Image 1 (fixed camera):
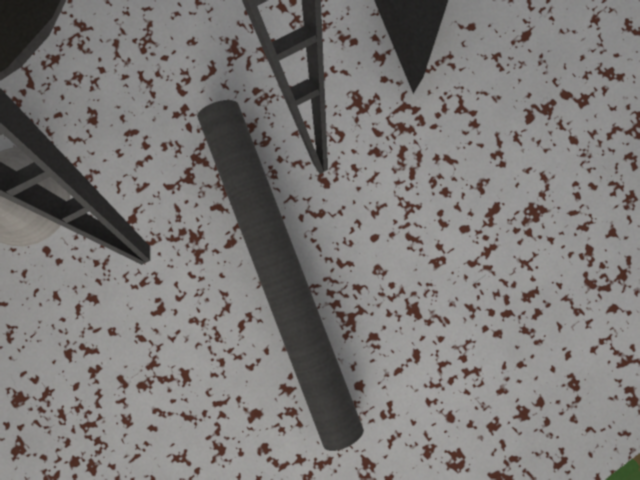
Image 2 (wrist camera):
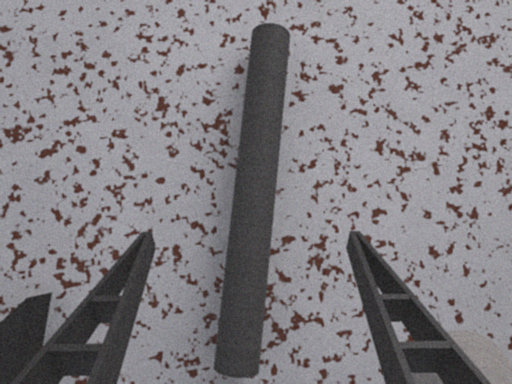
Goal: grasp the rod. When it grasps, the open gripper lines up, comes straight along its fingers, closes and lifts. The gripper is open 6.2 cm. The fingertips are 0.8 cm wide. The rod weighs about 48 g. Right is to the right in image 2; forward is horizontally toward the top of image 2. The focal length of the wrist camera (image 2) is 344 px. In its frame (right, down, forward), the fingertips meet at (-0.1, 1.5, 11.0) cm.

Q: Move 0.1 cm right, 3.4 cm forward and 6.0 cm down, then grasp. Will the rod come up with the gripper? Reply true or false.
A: true

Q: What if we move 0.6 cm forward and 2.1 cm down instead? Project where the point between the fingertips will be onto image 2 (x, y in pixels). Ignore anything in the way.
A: (251, 224)

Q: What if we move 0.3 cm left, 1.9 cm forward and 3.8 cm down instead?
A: (244, 197)

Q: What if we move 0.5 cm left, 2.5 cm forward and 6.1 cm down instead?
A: (241, 194)

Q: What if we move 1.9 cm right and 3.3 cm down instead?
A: (297, 242)
